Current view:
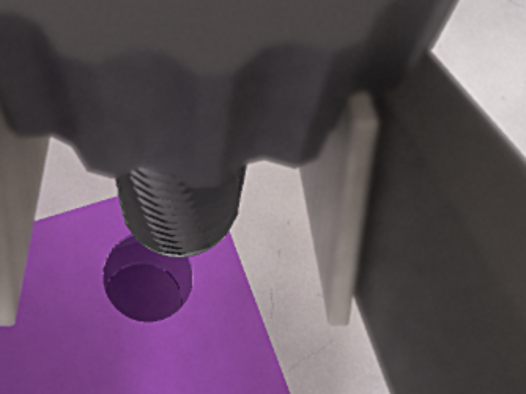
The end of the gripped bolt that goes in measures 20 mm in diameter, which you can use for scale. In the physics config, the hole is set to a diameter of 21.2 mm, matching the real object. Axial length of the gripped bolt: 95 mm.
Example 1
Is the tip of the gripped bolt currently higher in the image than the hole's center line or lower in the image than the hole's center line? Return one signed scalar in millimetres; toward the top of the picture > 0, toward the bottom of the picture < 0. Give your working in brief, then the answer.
Leading end at x=179, y=200, hole at x=148, y=275
Gap along the axis ≈ 69.9 mm
Pushed straight in, it lands at x=154, y=295
Its miss has a component of 20.4 px toward the bottom of the picture
Scale that way ≈ 4.36 px/mm
Offset = 20.4 / 4.36 = 4.7 mm
Answer: -4.7

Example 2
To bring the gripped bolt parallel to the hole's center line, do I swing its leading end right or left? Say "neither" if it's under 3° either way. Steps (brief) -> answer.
Leading end at x=179, y=200
50 mm back along its center line: x=182, y=60
If it were straight, that would be at x=215, y=63
The difference has a component of 32.9 px left
At about 8.61 px/mm, that's 32.9 / 8.61 = 3.8 mm
Its back end leans asin(3.8 / 50) = 4° that way, so its leading end points right
Answer: left

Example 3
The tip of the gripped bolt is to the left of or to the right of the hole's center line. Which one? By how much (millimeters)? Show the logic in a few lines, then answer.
Leading end at x=179, y=200, hole at x=148, y=275
Gap along the axis ≈ 69.9 mm
Pushed straight in, it lands at x=154, y=295
Its miss has a component of 6.0 px right
Scale that way ≈ 4.29 px/mm
Offset = 6.0 / 4.29 = 1.4 mm
Answer: 1.4 mm right

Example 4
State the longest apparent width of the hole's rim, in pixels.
92

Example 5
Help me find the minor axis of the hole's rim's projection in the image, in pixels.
90

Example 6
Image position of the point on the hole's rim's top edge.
x=148, y=230

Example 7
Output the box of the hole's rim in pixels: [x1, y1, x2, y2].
[103, 230, 193, 322]

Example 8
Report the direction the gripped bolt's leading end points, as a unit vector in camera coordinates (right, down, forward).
[0.00, 0.49, 0.87]

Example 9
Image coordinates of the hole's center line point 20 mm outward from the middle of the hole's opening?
x=153, y=252

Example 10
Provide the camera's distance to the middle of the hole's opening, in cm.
21.9 cm
